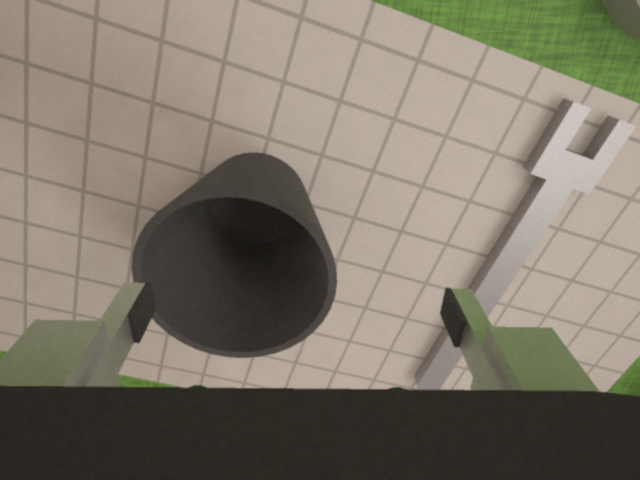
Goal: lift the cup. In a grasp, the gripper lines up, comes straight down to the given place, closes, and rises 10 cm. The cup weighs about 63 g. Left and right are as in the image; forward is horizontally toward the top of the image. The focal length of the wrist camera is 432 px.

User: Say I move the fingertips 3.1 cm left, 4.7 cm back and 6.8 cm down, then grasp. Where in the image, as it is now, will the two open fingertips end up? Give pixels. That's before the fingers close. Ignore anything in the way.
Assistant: (151, 291) and (330, 294)

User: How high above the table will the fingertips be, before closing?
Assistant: 5.2 cm

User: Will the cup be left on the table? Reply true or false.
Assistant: false

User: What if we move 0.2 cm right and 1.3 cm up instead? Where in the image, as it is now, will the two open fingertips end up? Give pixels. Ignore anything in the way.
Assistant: (146, 323) and (461, 328)

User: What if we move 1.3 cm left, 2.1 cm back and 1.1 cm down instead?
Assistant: (137, 325) and (388, 329)

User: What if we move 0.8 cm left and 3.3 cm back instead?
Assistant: (148, 376) and (404, 378)
